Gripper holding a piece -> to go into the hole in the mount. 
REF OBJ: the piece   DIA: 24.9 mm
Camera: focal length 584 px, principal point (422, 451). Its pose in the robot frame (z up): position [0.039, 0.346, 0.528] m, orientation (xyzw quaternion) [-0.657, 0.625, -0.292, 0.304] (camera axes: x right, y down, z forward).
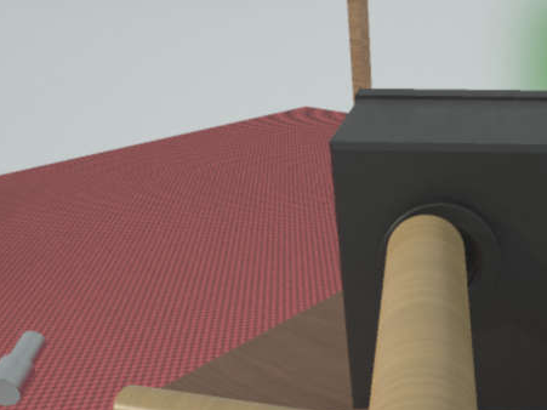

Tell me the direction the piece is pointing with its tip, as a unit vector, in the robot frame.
[0.99, 0.04, 0.10]

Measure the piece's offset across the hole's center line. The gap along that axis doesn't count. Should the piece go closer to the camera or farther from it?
Farther

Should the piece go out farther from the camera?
Yes

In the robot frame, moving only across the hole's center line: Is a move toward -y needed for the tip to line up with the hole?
Yes

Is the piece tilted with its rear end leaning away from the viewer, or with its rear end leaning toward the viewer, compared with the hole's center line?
Away

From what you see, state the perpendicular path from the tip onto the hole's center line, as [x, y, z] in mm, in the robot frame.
[0.0, -4.5, -7.4]

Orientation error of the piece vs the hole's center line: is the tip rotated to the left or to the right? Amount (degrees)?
2° left

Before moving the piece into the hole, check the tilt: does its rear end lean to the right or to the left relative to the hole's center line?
Right

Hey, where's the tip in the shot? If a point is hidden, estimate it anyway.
(425, 250)

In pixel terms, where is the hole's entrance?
(439, 267)

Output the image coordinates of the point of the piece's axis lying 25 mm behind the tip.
(425, 290)

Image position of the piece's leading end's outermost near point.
(427, 218)

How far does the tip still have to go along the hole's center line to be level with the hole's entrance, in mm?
4 mm

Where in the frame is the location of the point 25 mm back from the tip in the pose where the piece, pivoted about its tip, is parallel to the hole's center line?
(422, 282)

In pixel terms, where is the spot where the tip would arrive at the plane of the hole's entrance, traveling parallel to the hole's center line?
(426, 245)
